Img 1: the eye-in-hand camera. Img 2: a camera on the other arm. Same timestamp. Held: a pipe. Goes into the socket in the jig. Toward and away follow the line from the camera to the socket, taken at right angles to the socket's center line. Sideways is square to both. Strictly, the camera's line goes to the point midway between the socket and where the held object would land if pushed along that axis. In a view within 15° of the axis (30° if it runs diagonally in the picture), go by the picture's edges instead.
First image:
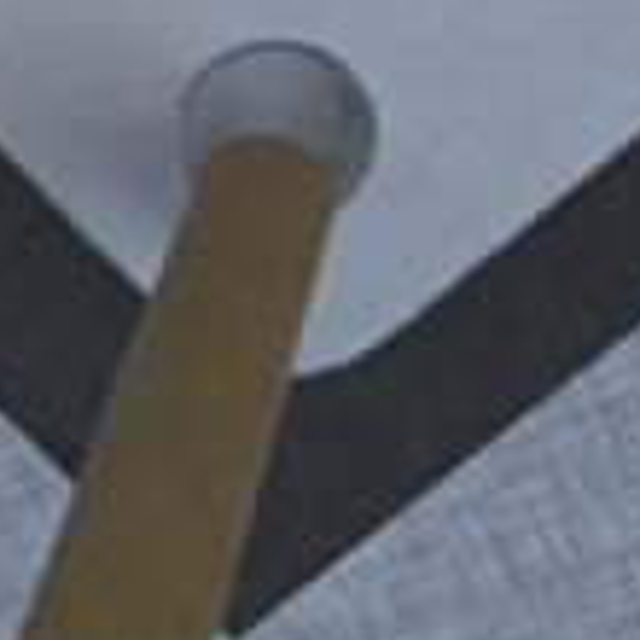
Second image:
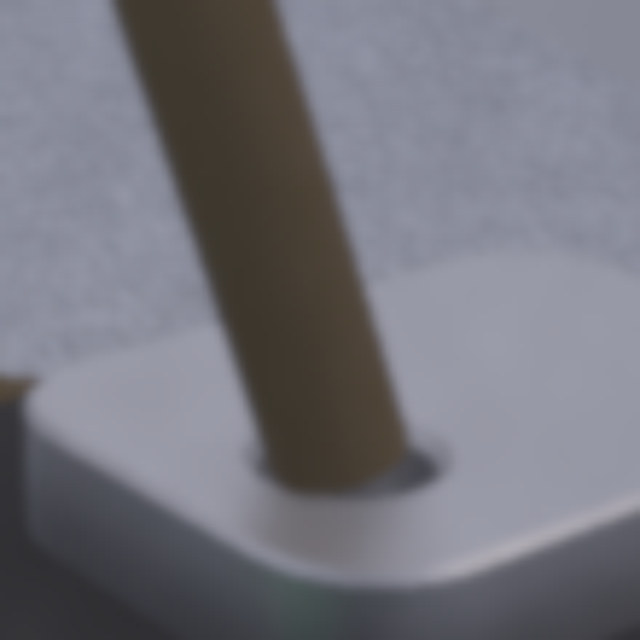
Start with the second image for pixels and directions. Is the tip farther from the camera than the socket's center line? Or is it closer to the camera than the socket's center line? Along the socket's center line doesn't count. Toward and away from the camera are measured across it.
Closer
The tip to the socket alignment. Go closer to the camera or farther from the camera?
Farther
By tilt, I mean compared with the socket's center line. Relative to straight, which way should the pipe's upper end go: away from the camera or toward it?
Its upper end should go away from the camera.
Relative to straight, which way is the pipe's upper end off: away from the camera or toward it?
Its upper end is off toward the camera.
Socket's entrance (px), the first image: (270, 140)
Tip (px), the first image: (265, 197)
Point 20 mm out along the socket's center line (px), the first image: (307, 212)
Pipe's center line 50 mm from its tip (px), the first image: (167, 490)
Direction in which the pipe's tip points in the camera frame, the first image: [0.34, -0.45, 0.83]
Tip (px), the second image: (339, 454)
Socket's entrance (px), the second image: (348, 454)
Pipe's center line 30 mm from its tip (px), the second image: (242, 148)
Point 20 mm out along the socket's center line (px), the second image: (354, 241)
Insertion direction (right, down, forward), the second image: [0.03, 0.93, 0.37]
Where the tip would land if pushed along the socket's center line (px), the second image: (338, 476)
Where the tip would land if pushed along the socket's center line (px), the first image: (261, 190)
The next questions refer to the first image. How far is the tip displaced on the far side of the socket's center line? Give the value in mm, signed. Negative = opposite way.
3.9
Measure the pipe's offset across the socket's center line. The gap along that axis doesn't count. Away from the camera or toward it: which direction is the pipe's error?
Away from the camera.
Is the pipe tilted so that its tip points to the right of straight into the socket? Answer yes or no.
yes
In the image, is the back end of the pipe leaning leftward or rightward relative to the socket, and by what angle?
Leftward, 18°
